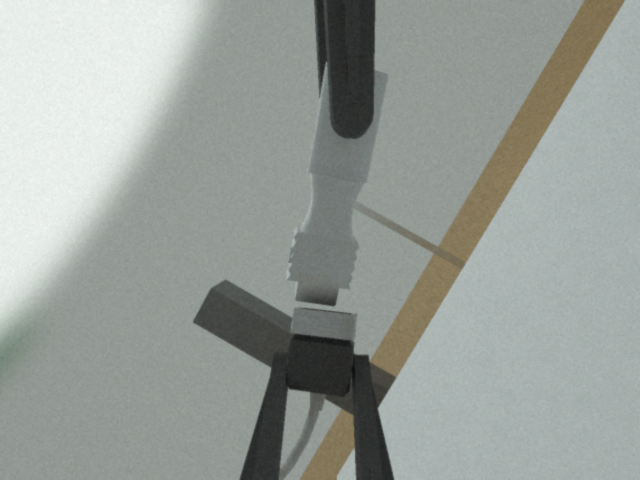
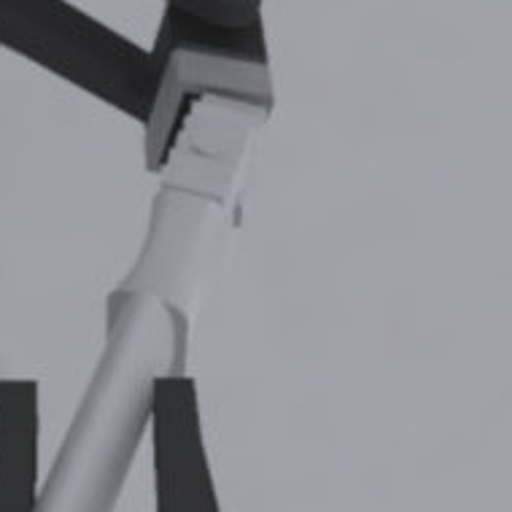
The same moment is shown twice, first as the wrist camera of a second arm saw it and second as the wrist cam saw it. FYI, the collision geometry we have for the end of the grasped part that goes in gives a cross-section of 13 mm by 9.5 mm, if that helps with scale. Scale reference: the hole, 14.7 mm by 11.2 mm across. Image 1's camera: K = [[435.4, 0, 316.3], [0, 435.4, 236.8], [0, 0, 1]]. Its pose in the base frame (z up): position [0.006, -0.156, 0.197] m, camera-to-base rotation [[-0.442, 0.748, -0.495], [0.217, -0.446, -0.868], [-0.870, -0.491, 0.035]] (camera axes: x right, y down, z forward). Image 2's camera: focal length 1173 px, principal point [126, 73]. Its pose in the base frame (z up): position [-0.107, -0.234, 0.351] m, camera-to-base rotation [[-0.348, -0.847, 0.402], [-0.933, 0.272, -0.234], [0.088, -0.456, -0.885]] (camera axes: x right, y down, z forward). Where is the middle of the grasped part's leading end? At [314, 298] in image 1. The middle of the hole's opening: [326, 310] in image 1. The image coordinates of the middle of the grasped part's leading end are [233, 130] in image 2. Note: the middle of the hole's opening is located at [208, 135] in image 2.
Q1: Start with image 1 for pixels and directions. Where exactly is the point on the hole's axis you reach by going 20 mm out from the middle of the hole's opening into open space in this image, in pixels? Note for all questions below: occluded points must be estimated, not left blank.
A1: [333, 248]
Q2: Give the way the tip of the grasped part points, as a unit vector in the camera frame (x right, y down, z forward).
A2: [-0.18, 0.96, 0.21]
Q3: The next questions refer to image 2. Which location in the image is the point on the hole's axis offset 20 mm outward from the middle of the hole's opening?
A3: [216, 231]
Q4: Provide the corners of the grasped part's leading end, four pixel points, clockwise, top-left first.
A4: [206, 93], [265, 107], [258, 166], [202, 152]
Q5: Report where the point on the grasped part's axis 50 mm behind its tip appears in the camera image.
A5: [117, 406]
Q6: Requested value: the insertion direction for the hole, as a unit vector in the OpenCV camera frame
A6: [0.00, -0.64, 0.77]
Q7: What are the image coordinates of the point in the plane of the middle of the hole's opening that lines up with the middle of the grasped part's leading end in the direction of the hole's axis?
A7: [231, 115]
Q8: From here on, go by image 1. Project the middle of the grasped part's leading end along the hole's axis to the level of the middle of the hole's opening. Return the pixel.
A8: [313, 309]
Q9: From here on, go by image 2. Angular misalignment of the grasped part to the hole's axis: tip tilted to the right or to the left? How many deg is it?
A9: Right, 20°
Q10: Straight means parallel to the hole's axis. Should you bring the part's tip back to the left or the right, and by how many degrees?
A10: The left, 20°
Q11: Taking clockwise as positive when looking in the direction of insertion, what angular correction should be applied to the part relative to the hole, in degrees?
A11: 13°
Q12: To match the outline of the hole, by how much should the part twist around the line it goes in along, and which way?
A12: Clockwise, 13°.
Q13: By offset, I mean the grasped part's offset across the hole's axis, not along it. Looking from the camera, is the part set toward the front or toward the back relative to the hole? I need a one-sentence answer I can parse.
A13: It is set toward the front.
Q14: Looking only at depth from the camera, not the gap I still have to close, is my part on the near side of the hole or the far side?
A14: It's on the near side.
